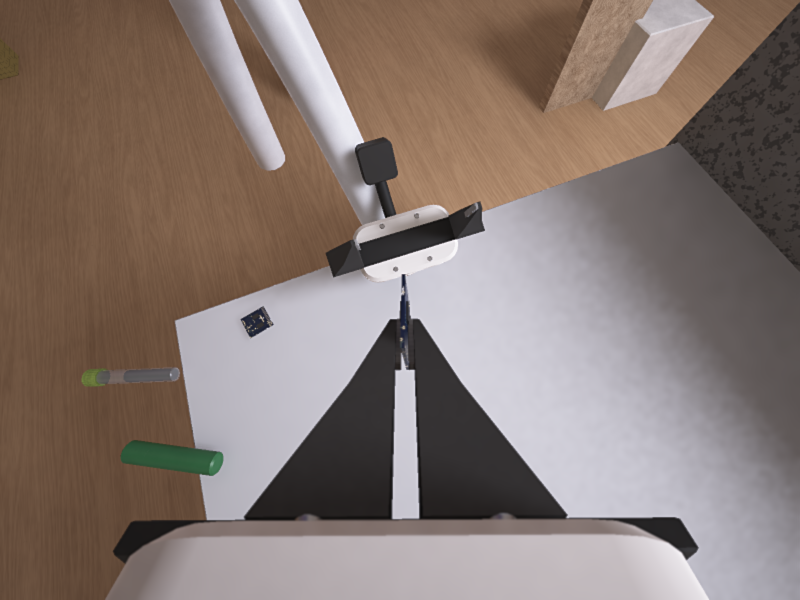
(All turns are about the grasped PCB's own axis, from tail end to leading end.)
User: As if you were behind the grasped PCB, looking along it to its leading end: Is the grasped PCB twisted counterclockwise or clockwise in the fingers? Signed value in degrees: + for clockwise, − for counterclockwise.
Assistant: -4
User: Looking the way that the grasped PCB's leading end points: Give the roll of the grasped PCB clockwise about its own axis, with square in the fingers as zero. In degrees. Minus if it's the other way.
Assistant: -4
